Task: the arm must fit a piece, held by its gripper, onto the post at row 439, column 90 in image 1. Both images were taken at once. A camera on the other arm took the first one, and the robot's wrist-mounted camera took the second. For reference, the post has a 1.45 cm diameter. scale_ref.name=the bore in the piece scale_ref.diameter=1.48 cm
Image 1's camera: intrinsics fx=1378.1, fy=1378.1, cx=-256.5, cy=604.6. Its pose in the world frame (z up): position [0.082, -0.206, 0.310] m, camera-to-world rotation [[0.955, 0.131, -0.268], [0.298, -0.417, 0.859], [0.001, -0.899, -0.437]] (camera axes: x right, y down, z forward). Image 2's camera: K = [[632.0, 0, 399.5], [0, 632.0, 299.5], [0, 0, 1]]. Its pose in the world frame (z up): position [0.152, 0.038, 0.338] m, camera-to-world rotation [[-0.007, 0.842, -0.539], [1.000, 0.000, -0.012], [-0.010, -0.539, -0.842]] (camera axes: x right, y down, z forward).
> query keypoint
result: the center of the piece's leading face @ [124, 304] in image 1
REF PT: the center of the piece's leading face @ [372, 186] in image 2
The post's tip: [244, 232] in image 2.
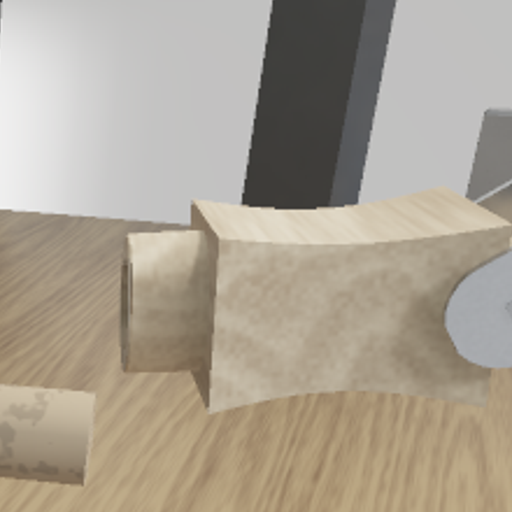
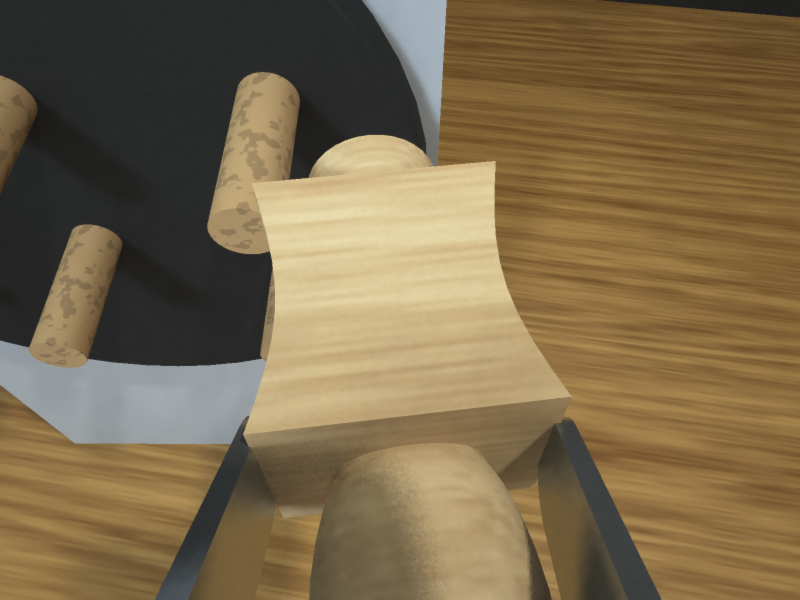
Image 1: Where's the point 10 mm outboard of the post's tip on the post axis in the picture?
[157, 446]

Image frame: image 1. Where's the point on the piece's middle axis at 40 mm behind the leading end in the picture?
[381, 294]

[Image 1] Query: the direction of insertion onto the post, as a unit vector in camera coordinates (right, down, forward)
[-0.95, -0.13, 0.27]

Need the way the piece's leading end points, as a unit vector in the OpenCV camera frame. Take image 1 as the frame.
[-0.98, 0.00, 0.19]

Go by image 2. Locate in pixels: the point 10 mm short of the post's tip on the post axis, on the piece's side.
[237, 273]

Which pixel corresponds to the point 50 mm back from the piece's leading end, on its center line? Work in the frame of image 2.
[408, 448]

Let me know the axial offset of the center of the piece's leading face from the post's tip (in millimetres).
1.8 mm

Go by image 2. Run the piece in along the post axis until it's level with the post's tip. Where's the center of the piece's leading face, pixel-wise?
[372, 178]

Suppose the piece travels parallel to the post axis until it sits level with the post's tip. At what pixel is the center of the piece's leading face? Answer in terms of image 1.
[113, 303]

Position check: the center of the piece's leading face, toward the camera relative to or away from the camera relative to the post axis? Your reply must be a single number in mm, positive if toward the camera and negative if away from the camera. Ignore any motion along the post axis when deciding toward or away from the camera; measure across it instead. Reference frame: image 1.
-21.1

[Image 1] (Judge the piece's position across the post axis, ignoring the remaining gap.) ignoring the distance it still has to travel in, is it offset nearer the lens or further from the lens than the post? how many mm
further from the lens, 21.1 mm

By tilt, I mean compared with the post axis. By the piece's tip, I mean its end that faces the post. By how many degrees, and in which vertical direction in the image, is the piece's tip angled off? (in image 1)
7° down

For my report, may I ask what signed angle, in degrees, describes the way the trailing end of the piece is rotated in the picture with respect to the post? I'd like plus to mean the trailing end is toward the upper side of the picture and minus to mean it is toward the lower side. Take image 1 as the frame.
+7°

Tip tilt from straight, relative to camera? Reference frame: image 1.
6° toward the camera.

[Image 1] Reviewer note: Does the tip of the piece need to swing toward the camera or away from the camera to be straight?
The tip needs to swing 6° away from the camera.
